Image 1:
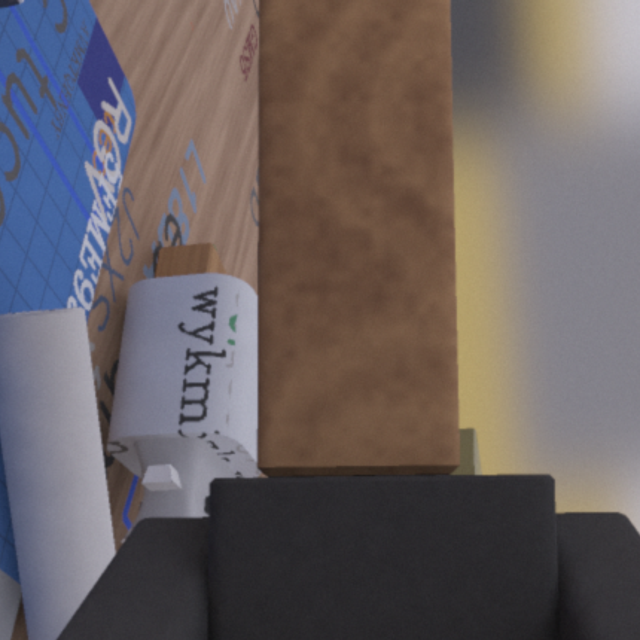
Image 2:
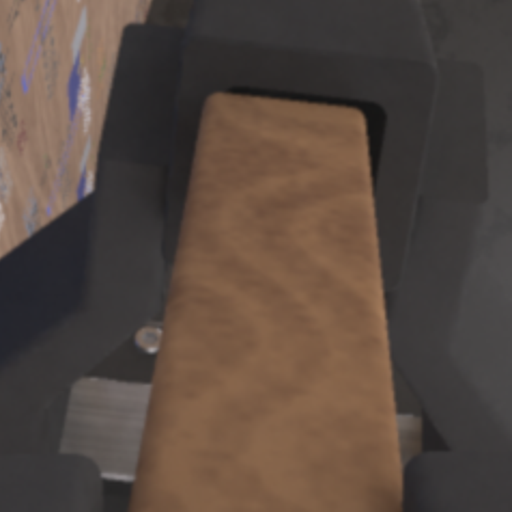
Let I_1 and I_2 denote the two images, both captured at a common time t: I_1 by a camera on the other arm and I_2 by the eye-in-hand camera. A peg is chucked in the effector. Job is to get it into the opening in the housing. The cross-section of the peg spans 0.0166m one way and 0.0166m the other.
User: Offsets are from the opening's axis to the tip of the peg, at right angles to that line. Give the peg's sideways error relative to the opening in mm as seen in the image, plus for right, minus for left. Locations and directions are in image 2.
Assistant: -2 mm

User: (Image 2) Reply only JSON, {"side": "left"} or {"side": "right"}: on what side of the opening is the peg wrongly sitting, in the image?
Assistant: {"side": "left"}
